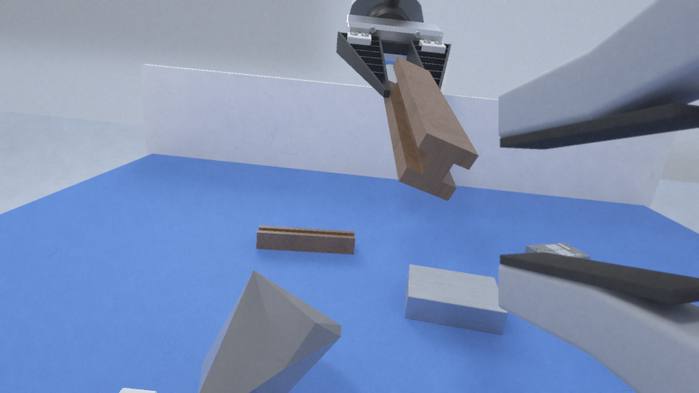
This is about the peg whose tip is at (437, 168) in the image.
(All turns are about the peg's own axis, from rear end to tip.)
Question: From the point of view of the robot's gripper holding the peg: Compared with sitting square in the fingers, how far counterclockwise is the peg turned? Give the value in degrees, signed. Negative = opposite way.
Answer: +18
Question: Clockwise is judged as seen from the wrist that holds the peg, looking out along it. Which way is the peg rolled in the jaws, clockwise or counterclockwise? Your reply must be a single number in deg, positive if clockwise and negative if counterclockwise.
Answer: -18
